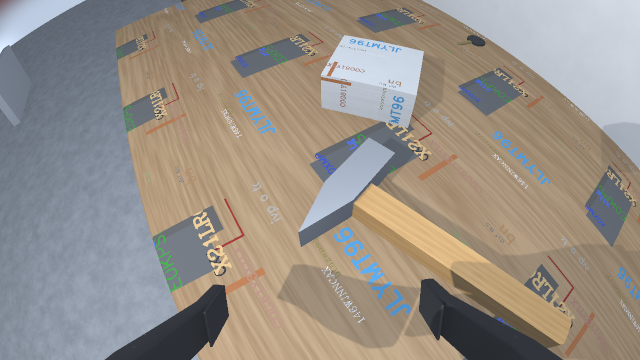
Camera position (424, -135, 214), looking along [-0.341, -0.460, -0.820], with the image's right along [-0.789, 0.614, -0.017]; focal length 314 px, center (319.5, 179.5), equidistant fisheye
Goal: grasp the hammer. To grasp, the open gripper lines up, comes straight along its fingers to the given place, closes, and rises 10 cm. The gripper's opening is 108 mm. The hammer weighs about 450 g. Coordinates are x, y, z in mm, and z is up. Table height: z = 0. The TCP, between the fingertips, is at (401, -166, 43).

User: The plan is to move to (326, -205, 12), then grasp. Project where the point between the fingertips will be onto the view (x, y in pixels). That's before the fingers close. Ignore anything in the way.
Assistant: (370, 207)

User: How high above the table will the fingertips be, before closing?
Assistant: 12 mm

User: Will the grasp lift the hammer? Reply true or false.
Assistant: false
